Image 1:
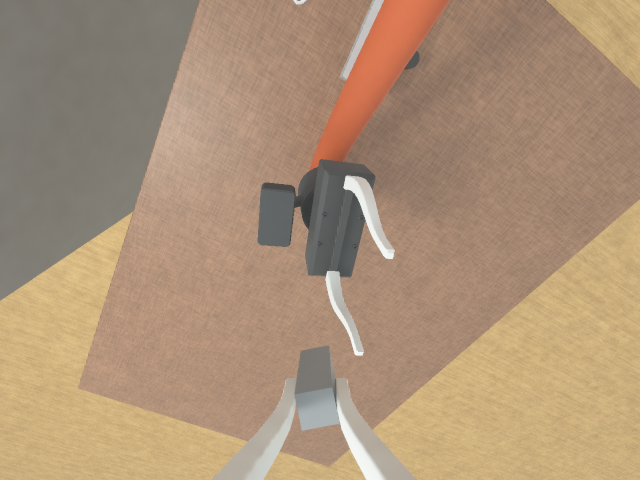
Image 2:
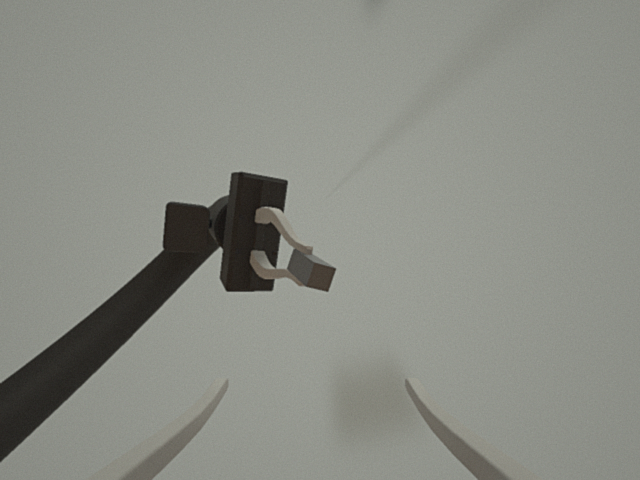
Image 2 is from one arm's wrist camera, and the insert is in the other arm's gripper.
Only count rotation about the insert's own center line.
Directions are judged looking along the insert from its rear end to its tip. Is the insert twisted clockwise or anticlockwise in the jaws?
Anticlockwise
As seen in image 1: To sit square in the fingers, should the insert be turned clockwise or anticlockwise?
Clockwise
